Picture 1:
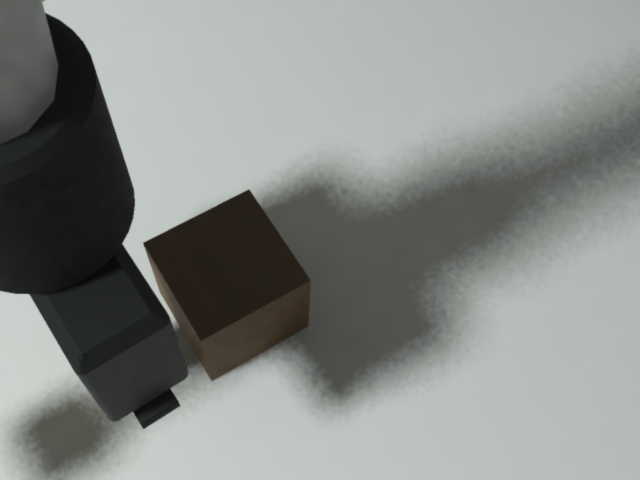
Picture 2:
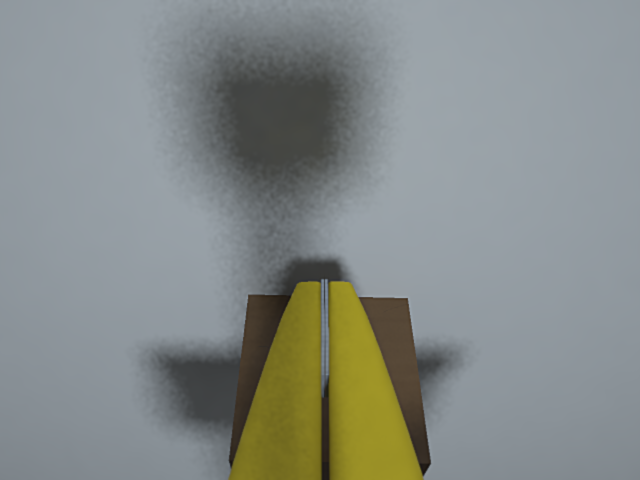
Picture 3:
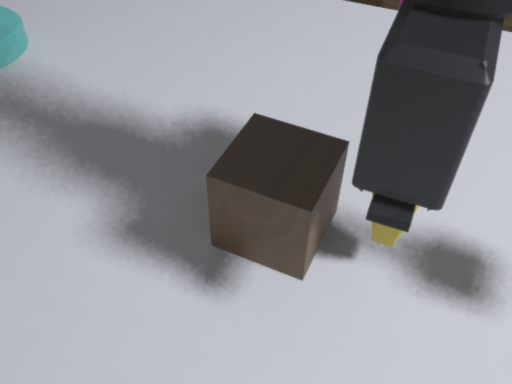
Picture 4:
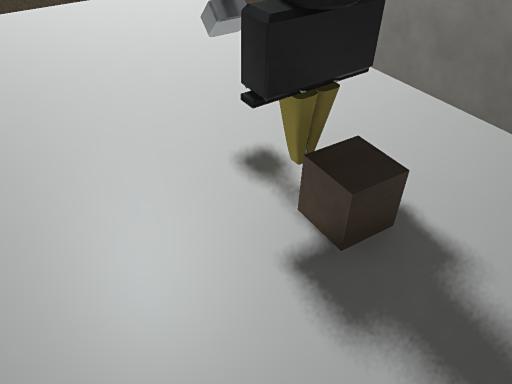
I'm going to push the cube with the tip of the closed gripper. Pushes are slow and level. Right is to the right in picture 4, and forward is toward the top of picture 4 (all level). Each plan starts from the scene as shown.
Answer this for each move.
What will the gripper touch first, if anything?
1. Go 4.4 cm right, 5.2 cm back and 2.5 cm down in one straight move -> The cube
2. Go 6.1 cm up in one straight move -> Nothing
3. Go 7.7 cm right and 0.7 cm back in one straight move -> The cube
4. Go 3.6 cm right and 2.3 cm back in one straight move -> The cube
